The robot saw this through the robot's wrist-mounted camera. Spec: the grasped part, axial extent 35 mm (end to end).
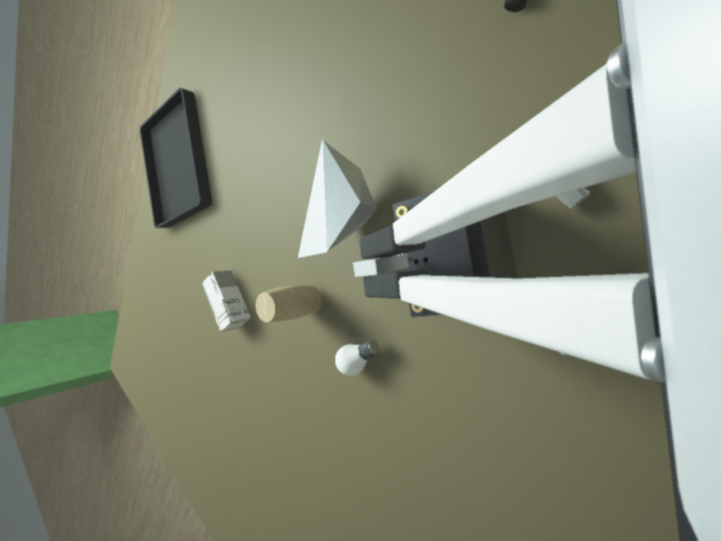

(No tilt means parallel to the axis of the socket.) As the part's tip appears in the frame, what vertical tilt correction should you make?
Tip tilted down
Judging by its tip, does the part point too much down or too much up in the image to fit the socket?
up
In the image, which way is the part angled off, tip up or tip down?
Tip up
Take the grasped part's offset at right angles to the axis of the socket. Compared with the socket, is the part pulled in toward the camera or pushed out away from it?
Pushed out
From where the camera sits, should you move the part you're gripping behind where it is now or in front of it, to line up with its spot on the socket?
In front
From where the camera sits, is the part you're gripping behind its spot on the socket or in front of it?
Behind
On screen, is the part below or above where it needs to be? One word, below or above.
above
